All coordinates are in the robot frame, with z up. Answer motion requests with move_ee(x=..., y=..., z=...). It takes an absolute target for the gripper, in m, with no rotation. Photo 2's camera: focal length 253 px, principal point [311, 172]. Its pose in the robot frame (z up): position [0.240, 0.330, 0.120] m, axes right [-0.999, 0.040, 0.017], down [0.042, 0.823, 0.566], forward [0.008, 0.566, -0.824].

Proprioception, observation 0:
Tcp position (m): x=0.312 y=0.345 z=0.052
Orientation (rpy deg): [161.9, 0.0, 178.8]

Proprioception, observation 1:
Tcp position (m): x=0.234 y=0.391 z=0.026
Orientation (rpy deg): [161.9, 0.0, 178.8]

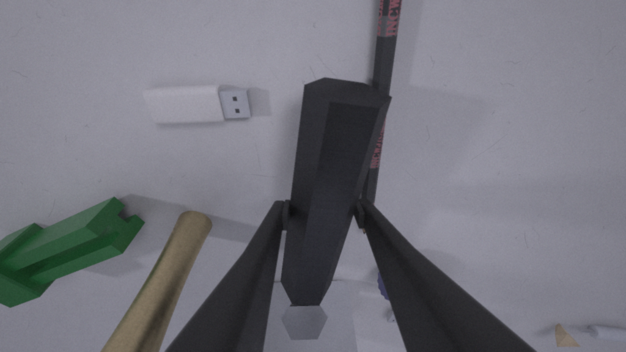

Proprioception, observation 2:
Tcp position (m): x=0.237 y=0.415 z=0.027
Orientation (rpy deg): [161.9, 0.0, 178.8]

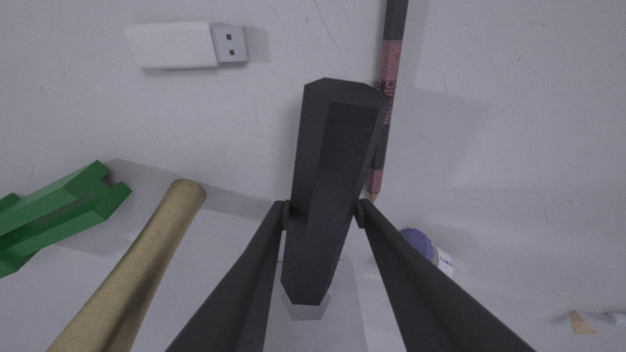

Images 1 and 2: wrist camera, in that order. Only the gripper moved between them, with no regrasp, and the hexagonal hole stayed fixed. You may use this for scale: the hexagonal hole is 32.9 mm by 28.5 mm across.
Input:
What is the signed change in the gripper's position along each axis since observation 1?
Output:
x=0.003 y=0.024 z=0.001

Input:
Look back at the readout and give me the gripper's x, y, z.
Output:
x=0.237 y=0.415 z=0.027
